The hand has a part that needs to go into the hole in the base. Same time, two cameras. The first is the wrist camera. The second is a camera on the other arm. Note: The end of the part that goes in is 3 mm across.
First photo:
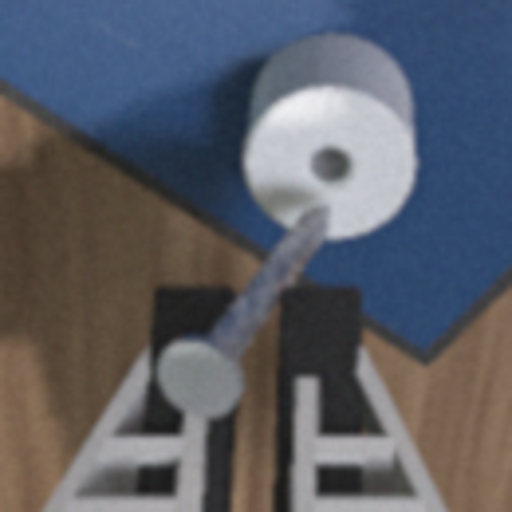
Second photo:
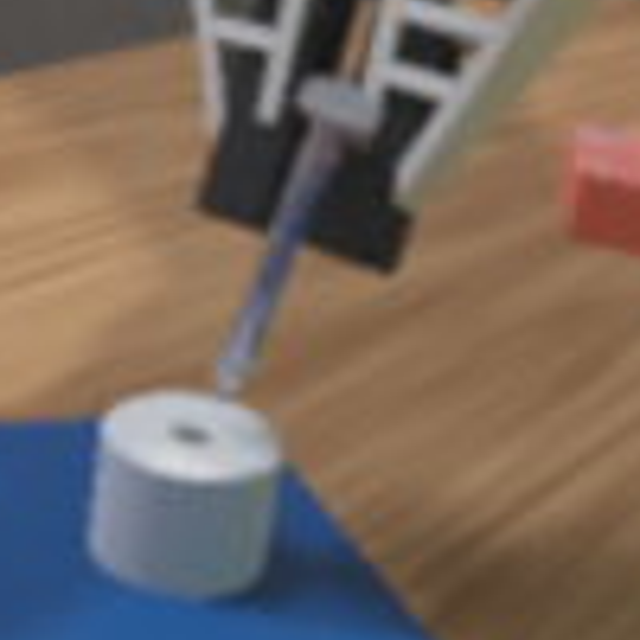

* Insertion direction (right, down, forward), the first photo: [0.00, -0.61, 0.79]
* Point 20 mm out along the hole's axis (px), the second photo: (223, 220)

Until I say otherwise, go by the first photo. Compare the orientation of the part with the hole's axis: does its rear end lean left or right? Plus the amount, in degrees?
Left, 16°
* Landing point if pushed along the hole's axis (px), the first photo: (328, 197)
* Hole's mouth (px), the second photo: (193, 432)

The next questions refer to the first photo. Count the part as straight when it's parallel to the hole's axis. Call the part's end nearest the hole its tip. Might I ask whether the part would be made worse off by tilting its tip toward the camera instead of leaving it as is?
No

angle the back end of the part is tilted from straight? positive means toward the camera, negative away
+6°
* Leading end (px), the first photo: (328, 206)
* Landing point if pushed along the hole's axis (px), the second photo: (213, 421)
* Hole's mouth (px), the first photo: (329, 167)
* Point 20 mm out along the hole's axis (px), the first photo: (325, 286)
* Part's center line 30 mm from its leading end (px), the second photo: (329, 131)
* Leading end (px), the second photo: (215, 405)
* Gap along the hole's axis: 1.6 mm

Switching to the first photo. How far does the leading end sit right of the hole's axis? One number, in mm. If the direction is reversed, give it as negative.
0.0
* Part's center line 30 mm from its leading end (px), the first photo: (212, 361)

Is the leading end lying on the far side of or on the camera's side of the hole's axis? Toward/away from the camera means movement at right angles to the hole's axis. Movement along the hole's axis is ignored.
Far side

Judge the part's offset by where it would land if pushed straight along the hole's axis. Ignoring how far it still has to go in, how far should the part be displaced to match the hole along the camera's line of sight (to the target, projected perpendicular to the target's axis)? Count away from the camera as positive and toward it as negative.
-3.2 mm
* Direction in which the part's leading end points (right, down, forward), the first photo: [0.28, -0.50, 0.82]

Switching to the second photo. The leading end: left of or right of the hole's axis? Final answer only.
Right

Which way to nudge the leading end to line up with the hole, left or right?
Left
